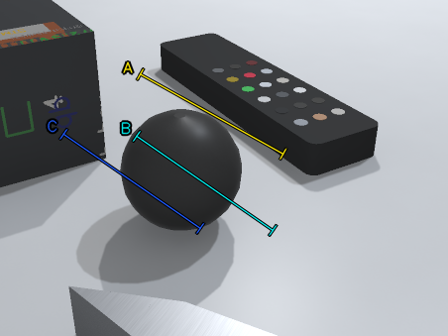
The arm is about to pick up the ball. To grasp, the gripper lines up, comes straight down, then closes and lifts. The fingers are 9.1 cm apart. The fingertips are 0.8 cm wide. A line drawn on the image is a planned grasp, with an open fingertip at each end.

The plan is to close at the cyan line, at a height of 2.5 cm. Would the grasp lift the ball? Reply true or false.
true
